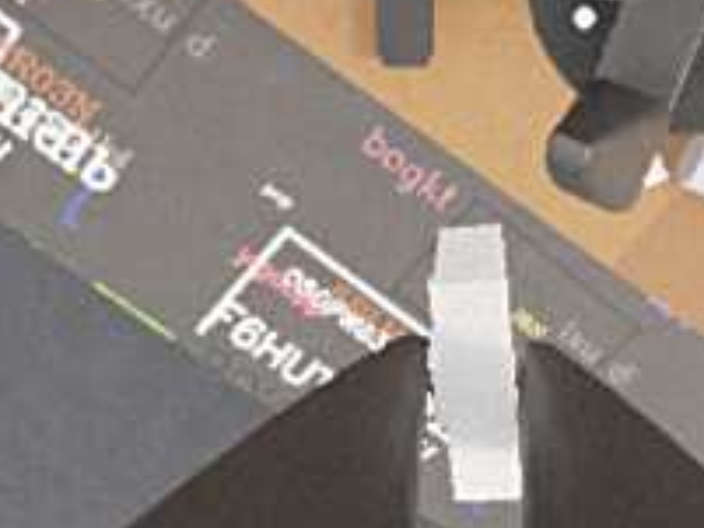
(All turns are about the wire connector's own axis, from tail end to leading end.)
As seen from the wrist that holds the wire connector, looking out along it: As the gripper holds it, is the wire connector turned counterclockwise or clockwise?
counterclockwise

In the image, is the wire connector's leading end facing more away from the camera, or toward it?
away

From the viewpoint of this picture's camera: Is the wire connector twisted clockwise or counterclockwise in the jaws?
counterclockwise
